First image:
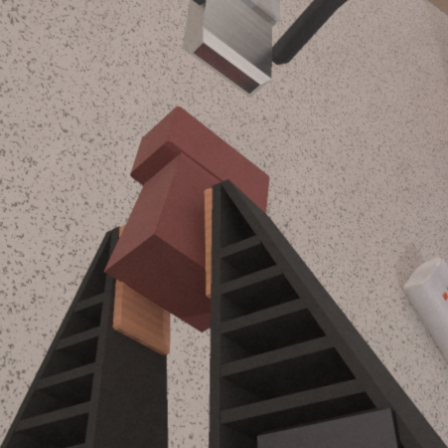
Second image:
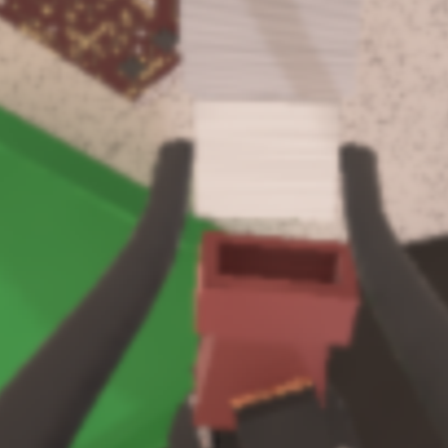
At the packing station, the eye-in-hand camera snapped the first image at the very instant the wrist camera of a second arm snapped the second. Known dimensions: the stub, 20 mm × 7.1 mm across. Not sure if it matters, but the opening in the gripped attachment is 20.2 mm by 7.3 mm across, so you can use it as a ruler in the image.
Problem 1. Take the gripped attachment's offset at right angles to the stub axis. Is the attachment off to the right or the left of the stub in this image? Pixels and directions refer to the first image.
The left
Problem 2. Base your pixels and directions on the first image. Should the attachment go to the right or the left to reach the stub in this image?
The right
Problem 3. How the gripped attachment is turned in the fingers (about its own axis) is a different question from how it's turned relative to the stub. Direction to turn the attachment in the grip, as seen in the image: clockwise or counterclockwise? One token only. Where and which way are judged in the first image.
clockwise
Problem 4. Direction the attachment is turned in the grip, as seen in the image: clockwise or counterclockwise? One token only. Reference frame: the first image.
counterclockwise
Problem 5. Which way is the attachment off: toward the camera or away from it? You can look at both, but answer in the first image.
Away from the camera, 8.2 mm.
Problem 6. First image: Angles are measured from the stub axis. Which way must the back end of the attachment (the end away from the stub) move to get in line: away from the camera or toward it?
Away from the camera
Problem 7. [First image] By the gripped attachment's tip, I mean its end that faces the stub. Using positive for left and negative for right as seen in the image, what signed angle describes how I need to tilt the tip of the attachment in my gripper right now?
4°
